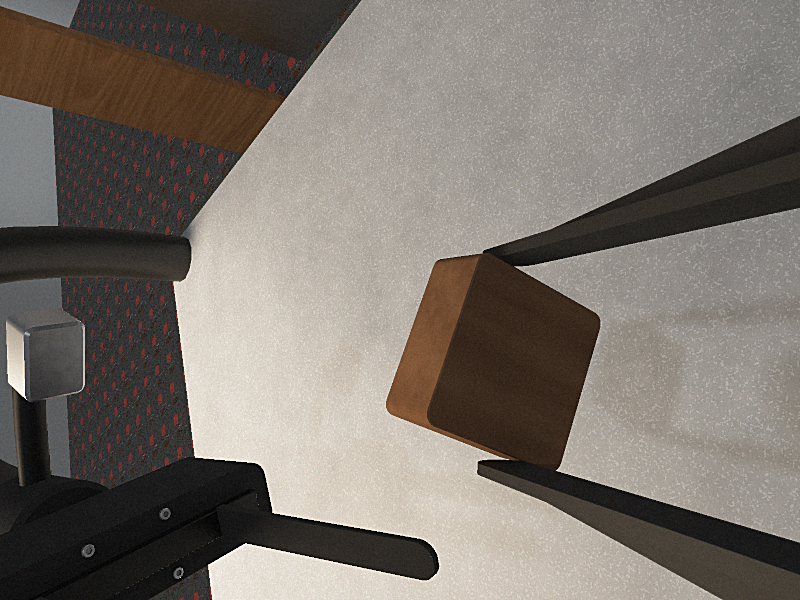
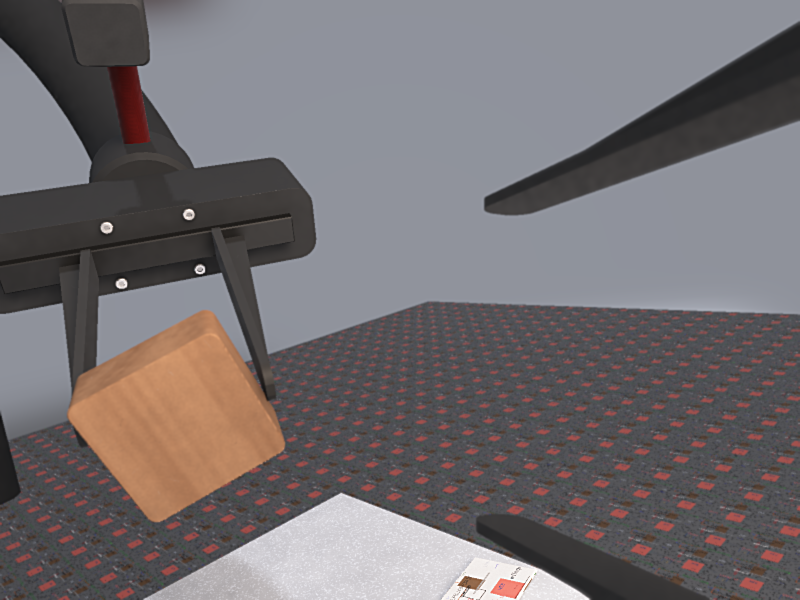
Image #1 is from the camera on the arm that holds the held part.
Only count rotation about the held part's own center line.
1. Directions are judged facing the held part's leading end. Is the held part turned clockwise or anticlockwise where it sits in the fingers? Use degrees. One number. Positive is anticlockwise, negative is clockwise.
19
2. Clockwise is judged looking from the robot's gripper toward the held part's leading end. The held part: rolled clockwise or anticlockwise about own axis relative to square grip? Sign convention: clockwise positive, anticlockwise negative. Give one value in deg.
19
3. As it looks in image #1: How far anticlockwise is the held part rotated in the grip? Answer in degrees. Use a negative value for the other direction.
-19
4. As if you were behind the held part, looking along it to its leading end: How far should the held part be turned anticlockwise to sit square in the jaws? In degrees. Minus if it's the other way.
19
